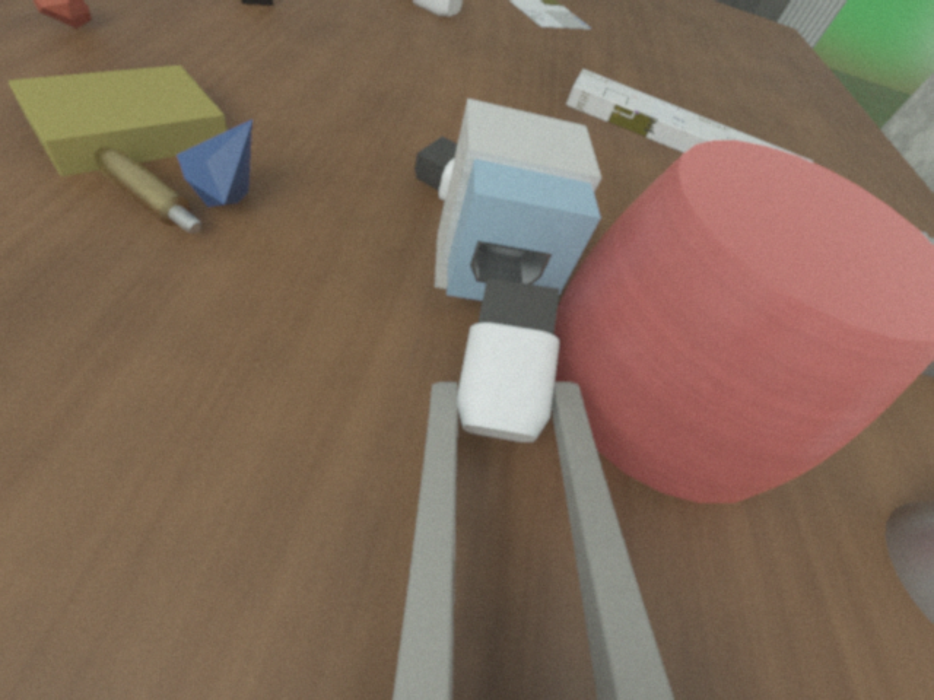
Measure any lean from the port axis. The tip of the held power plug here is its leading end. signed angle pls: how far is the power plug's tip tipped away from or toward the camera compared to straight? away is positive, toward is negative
-17.8°
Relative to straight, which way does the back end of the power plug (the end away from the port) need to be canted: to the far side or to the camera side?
Camera side
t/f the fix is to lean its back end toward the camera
true
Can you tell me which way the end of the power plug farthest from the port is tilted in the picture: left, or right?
Left
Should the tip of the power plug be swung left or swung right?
It should be swung left.
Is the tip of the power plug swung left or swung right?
It's swung right.
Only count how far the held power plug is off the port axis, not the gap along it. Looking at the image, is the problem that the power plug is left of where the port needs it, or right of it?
It's right of it.
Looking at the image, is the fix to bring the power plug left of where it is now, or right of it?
The fix is to bring it left.
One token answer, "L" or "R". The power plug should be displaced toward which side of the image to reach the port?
L
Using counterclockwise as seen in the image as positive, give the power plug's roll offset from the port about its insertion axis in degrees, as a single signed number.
12.8
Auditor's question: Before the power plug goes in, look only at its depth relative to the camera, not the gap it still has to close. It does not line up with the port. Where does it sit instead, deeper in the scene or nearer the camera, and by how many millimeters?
Deeper in the scene, 1.0 mm
